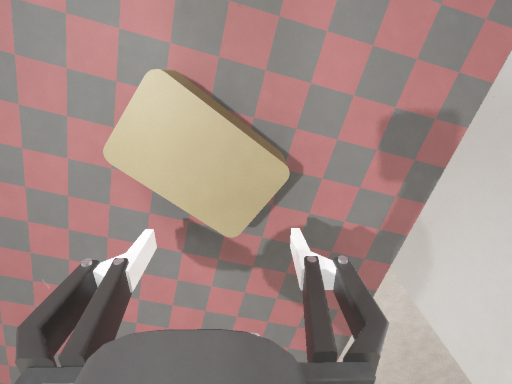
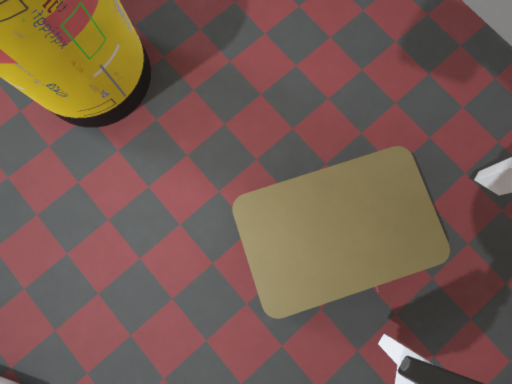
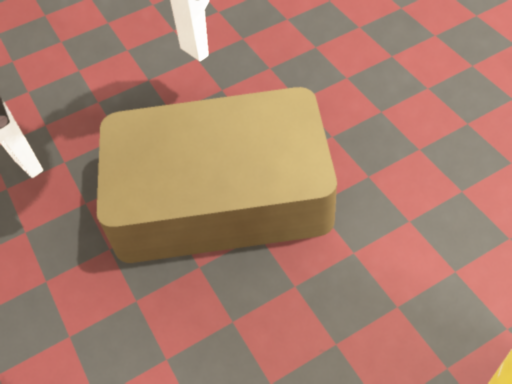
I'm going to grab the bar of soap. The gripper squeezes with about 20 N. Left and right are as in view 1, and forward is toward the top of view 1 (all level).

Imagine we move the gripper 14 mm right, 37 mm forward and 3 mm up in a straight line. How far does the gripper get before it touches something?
All the way
